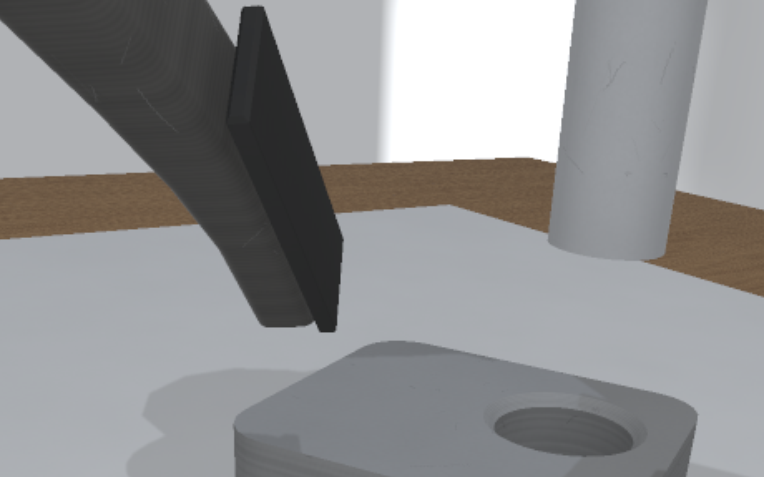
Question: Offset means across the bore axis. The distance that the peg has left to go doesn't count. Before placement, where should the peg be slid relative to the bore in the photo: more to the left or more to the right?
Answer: It should be slid more to the left.
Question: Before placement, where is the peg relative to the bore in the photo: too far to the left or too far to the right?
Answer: It's too far to the right.
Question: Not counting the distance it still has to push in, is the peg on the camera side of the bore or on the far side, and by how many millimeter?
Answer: On the far side, 40.1 mm.
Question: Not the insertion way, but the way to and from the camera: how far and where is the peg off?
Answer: 40.1 mm too far from the camera
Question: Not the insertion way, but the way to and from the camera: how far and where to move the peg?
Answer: 40.1 mm closer to the camera
